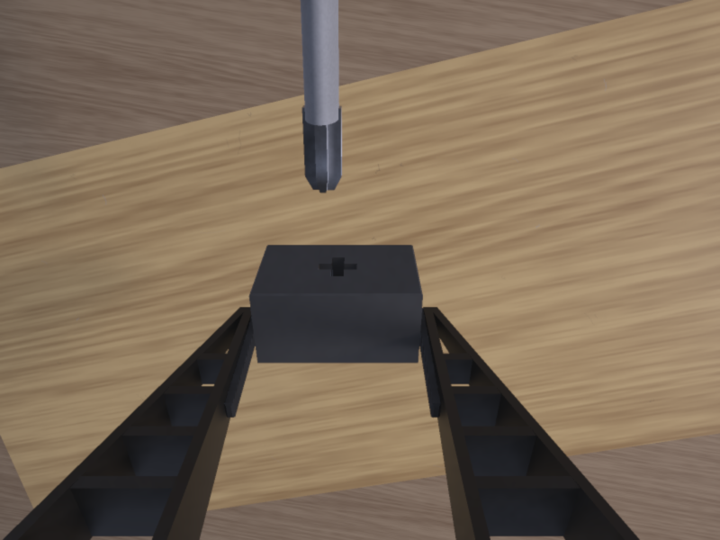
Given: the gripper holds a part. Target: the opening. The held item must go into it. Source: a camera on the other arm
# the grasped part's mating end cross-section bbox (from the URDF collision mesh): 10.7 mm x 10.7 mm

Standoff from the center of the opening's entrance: 18 mm
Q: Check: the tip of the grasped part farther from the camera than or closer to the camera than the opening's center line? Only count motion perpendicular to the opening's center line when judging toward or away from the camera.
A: Farther
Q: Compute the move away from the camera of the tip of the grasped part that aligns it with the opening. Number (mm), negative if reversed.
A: -16
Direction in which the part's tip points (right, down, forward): [-0.01, 0.87, 0.49]
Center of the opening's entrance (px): [337, 266]
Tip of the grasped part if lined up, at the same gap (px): [336, 209]
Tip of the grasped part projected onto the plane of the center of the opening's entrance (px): [325, 242]
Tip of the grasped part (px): [324, 189]
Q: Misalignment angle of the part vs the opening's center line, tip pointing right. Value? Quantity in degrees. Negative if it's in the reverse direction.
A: -1
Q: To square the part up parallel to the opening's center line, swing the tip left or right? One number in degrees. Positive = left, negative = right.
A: -1
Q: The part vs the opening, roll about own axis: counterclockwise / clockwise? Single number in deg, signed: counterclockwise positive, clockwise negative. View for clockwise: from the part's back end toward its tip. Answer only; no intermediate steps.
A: -2
